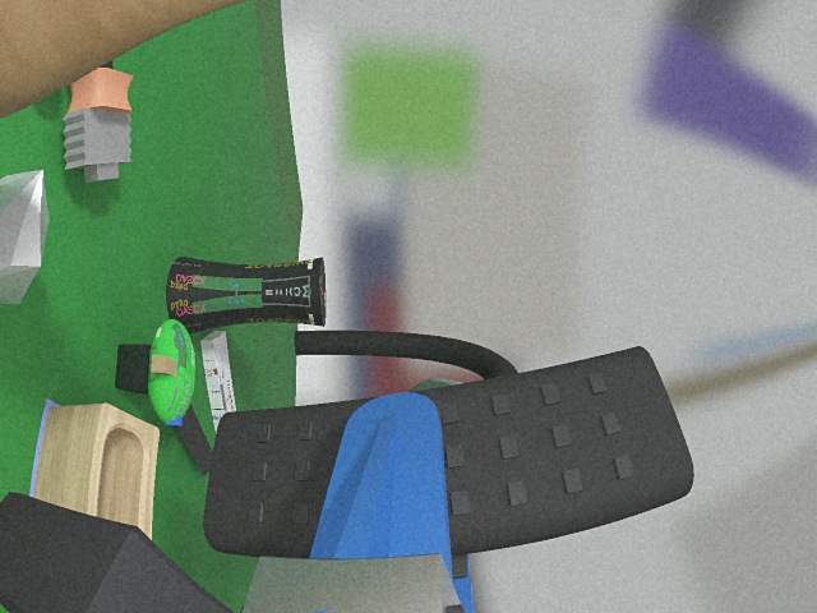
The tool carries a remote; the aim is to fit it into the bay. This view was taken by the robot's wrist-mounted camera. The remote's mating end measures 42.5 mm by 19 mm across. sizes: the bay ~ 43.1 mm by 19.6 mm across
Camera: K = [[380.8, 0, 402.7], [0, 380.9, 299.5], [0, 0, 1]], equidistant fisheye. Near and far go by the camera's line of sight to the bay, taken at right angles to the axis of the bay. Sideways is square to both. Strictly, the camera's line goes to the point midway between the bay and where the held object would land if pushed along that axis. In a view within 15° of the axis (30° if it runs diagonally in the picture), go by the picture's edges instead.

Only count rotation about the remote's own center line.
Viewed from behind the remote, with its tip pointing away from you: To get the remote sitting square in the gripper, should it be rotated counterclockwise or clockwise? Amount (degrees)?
Clockwise, 26°
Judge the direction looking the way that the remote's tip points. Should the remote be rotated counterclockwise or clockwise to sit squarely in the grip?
Clockwise
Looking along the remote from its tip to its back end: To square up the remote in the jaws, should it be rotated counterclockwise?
Yes
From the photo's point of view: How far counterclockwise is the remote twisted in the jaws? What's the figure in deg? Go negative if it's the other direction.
26
